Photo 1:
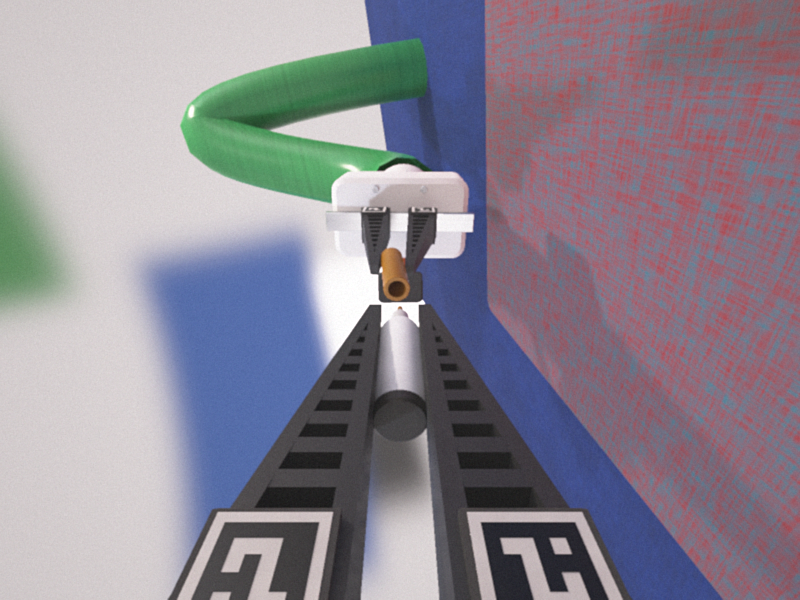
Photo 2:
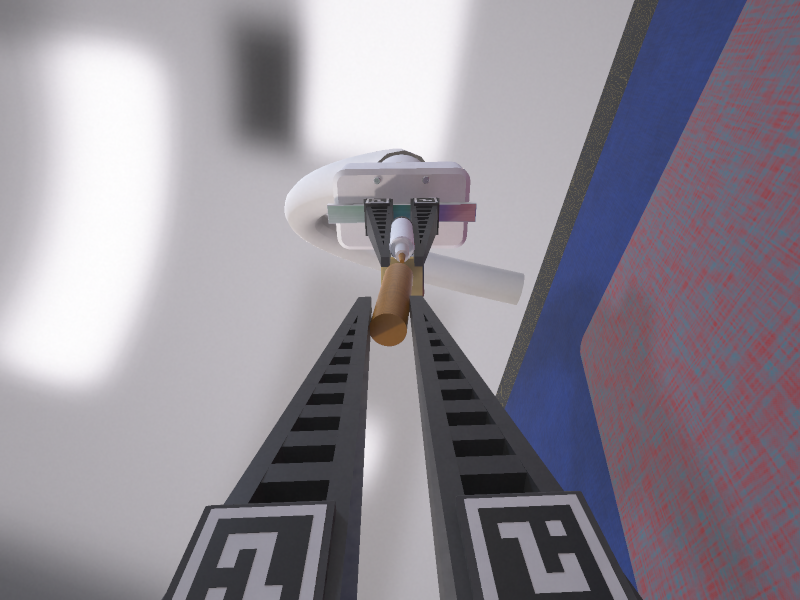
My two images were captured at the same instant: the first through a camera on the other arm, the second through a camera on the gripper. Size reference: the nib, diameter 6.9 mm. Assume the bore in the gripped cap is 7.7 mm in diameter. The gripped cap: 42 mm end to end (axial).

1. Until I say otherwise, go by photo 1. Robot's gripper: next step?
Tilt the gripped cap's tail end 4° to the right, pivoting on its leading end. Move the gripped cap 1.3 mm to the right and 3.2 mm nearer to the camera. Then slide it straight on.
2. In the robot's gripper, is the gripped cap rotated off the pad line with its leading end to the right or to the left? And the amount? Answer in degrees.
6° right
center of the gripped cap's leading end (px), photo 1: [396, 289]
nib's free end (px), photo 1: [400, 308]
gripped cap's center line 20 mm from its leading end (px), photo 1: [394, 272]
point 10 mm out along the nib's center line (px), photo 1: [400, 296]
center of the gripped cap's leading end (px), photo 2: [398, 276]
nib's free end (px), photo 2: [402, 261]
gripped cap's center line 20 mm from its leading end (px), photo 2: [394, 298]
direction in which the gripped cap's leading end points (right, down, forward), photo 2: [0.08, -0.44, 0.90]
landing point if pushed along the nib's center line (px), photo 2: [399, 254]
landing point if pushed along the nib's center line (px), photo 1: [396, 316]
